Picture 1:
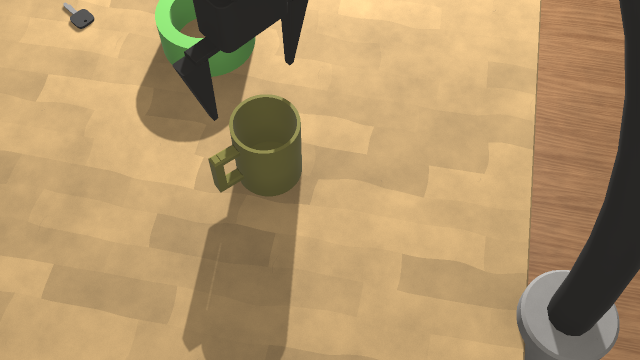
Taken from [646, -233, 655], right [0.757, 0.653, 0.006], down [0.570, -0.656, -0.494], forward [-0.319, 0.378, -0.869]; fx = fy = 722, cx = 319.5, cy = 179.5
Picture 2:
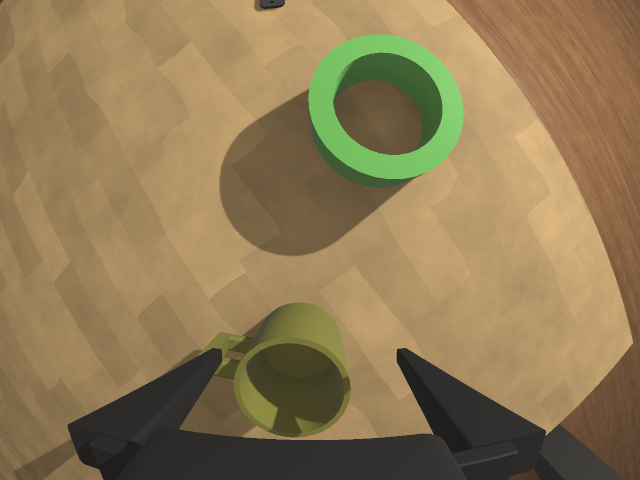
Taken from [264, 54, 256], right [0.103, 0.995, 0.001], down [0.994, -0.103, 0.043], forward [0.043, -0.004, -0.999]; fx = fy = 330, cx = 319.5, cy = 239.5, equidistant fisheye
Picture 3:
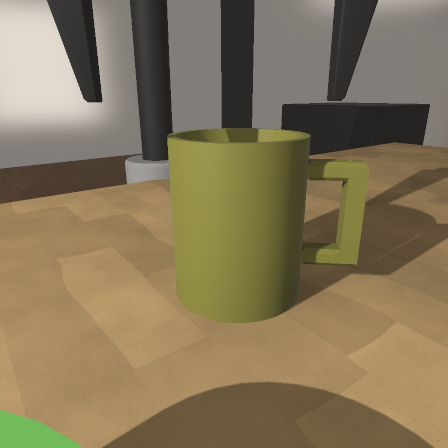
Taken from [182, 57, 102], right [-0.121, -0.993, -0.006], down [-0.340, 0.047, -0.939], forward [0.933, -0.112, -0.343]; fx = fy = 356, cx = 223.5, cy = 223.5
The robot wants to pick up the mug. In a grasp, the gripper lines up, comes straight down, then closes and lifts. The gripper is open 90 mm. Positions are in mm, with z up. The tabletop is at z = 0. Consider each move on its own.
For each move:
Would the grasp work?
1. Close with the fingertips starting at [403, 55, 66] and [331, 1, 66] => Yes.
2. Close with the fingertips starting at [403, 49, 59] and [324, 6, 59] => Yes.
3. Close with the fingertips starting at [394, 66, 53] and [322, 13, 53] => Yes.
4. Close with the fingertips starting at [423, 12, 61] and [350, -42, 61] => No.
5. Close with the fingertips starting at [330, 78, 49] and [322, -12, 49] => No.
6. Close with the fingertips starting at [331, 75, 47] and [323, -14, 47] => No.
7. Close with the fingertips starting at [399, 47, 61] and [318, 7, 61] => Yes.
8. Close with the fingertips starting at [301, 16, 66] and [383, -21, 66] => Yes.
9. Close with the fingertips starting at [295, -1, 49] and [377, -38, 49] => Yes.
